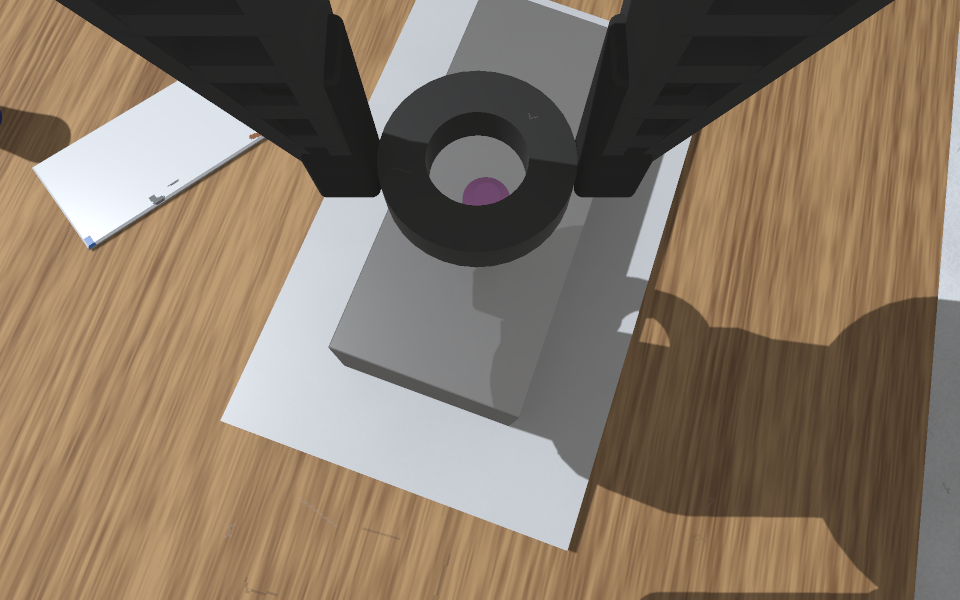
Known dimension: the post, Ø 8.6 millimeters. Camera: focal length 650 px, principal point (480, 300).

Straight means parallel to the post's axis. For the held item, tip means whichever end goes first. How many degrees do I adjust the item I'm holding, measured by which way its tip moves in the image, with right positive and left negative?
-3.6°

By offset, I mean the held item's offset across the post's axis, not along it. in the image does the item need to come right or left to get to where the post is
right

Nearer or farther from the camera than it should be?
nearer

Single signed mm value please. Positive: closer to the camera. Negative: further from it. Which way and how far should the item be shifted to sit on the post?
-2.3
